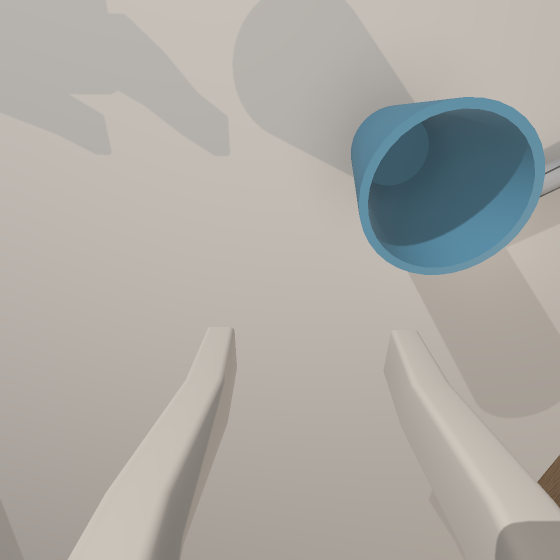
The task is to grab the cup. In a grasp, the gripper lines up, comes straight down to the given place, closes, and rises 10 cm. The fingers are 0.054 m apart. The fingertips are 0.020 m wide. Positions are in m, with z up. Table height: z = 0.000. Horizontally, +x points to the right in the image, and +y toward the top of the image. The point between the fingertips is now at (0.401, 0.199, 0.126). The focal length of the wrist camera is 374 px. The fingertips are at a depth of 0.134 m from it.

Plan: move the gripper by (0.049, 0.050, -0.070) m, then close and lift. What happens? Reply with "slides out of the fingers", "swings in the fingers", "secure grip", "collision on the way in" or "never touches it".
collision on the way in
